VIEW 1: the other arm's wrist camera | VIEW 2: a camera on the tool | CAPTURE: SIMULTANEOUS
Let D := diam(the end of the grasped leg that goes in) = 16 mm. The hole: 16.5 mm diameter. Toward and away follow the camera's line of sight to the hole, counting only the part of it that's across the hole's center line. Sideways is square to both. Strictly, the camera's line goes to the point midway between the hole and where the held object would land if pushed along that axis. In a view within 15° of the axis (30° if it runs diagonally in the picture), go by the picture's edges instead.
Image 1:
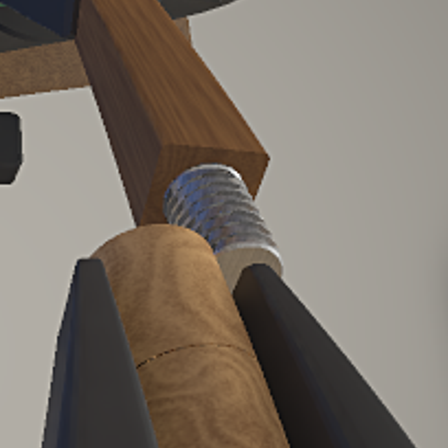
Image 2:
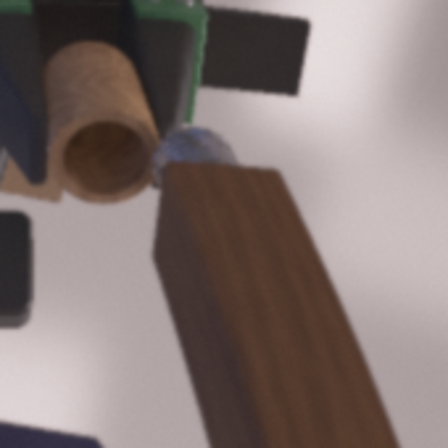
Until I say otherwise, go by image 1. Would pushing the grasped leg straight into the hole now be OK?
Not yet. Shift the grasped leg 13 mm to the left and 10 mm nearer to the camera. Then guide it straight in.
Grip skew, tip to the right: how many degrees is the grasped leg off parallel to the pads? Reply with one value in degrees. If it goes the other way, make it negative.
-1
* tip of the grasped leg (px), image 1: [240, 281]
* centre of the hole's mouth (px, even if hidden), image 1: [146, 277]
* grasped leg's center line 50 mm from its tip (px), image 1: [162, 110]
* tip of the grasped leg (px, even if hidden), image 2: [192, 160]
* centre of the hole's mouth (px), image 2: [105, 158]
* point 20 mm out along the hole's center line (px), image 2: [116, 208]
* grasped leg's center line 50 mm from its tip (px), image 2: [253, 312]
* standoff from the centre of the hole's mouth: 1 mm
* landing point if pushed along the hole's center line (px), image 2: [191, 158]
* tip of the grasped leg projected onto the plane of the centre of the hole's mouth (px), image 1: [241, 285]
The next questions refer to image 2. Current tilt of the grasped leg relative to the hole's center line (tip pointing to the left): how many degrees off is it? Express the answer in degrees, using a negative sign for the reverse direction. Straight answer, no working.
1
